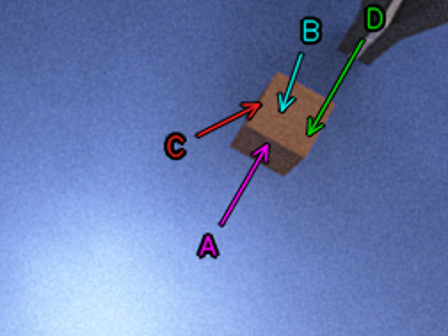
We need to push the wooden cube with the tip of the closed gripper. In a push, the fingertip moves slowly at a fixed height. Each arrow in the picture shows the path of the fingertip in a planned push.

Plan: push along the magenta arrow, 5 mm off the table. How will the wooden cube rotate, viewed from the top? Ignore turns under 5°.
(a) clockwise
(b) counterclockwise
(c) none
c
